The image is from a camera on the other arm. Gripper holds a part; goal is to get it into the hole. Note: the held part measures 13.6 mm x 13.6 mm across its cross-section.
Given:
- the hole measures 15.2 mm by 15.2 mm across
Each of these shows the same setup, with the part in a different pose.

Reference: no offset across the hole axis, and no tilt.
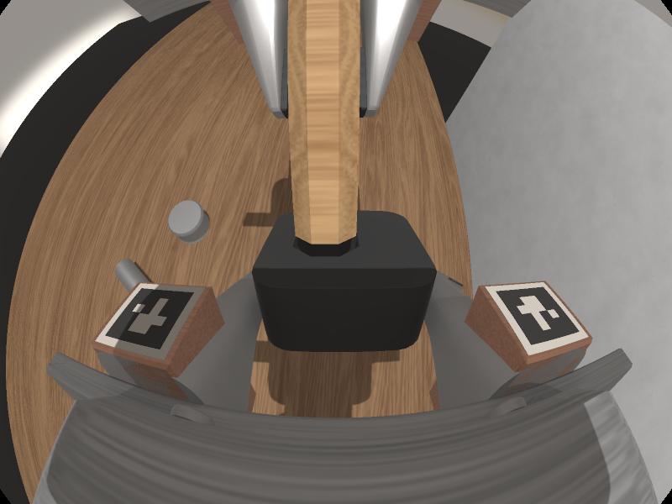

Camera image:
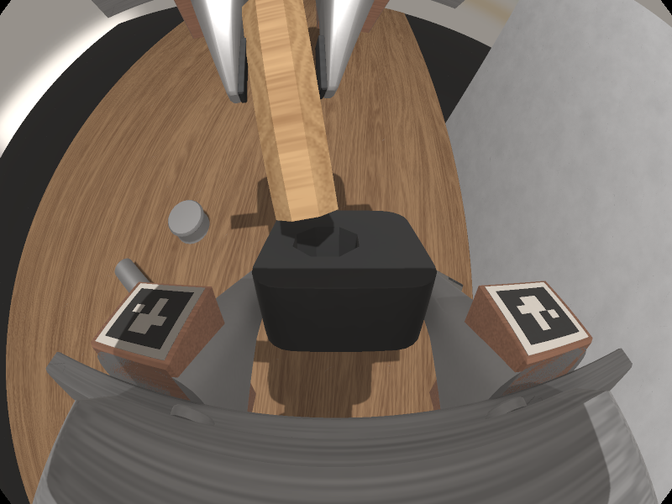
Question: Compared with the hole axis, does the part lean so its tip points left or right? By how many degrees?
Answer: right, 8°
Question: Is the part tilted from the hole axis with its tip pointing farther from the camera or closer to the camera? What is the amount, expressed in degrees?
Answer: closer, 8°
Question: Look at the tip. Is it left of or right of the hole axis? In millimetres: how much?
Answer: left, 4.1 mm
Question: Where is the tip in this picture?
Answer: (307, 211)

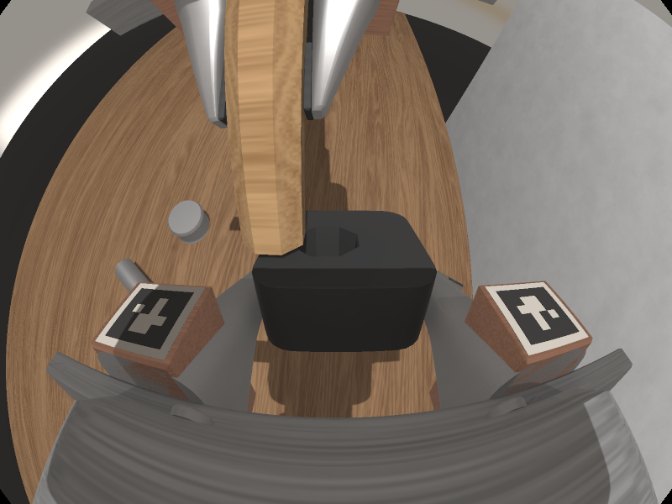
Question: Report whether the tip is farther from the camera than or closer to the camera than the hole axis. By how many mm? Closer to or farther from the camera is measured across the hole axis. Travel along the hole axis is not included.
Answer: closer, 1.0 mm
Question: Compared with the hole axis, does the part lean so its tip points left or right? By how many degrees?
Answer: left, 2°
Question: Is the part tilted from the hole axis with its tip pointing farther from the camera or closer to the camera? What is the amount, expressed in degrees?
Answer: farther, 6°
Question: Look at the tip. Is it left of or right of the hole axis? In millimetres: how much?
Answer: left, 11.9 mm
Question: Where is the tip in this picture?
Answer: (274, 236)

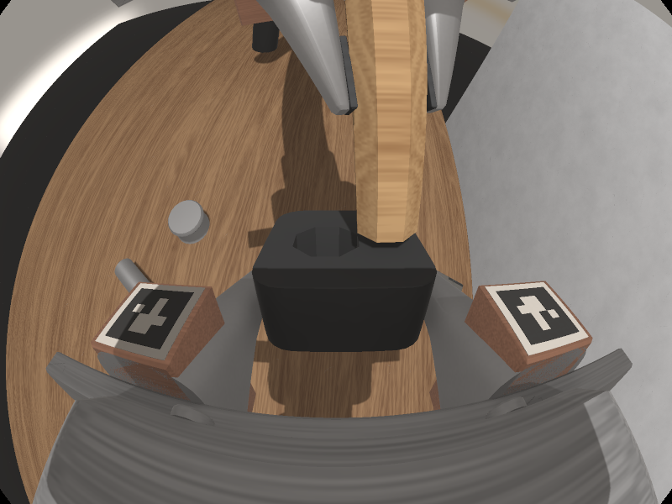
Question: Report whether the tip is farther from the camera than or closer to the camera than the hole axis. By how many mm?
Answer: farther, 1.3 mm
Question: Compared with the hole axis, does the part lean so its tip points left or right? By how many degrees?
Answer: right, 3°
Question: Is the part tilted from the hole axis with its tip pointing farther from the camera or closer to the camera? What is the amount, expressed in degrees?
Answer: farther, 8°
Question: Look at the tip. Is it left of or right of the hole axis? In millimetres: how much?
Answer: right, 13.9 mm
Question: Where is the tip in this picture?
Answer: (386, 225)

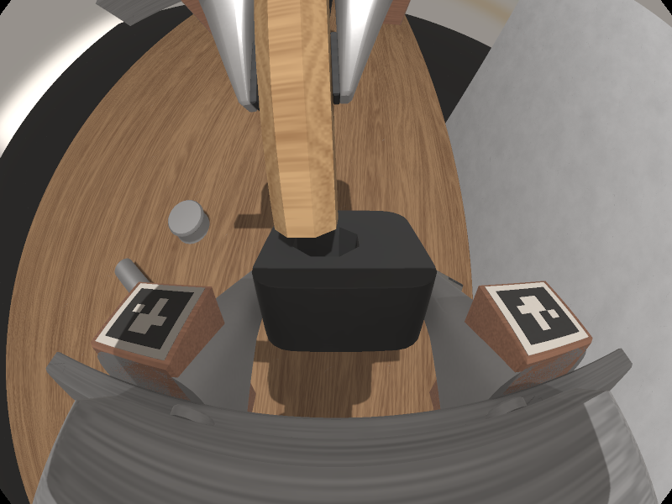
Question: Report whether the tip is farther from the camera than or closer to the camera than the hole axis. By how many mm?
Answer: closer, 0.9 mm
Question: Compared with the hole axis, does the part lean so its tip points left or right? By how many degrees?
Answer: right, 2°
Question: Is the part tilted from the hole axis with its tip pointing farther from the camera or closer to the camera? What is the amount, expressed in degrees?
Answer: farther, 1°
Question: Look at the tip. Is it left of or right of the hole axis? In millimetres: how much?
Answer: left, 4.3 mm
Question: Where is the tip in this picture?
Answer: (307, 223)

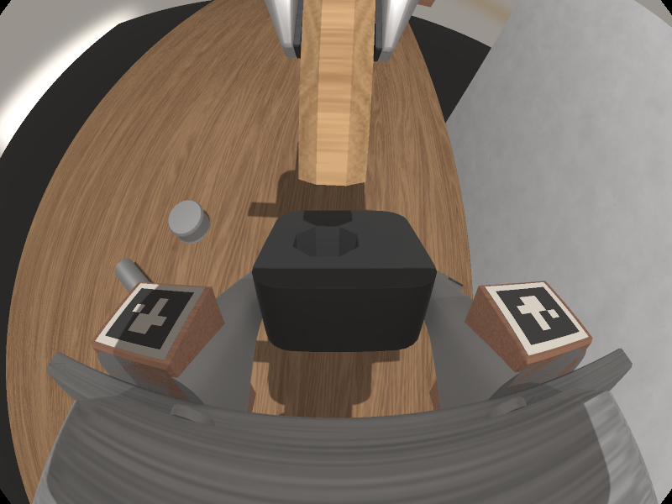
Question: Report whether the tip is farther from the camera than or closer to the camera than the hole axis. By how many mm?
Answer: closer, 0.1 mm
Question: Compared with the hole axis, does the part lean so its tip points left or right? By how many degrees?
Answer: left, 2°
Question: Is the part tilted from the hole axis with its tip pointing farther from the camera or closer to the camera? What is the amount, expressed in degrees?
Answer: 0°
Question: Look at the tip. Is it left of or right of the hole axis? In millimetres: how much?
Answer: right, 1.6 mm
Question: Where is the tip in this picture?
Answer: (332, 177)

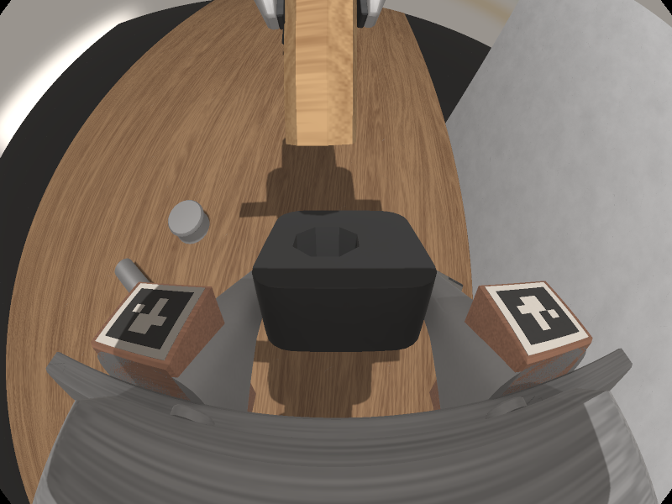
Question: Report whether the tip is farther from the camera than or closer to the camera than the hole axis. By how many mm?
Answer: farther, 0.4 mm
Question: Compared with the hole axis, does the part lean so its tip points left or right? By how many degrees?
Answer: 0°
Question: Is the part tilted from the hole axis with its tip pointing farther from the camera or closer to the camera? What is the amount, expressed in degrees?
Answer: 0°
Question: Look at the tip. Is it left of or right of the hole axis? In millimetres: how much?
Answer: left, 0.7 mm
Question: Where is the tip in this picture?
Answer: (321, 142)

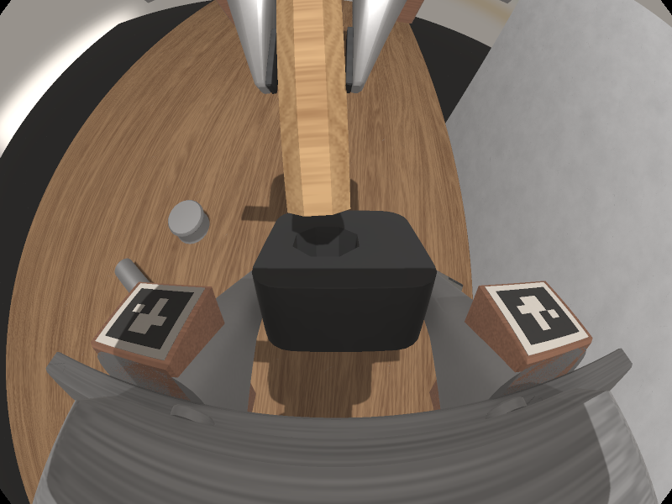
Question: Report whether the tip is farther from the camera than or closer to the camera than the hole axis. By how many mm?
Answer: farther, 0.5 mm
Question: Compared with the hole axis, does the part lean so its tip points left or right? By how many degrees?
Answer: right, 2°
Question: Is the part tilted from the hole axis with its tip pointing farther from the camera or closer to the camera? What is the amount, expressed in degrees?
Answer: closer, 6°
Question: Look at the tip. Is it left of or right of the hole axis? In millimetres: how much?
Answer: left, 1.5 mm
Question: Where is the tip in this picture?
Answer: (319, 207)
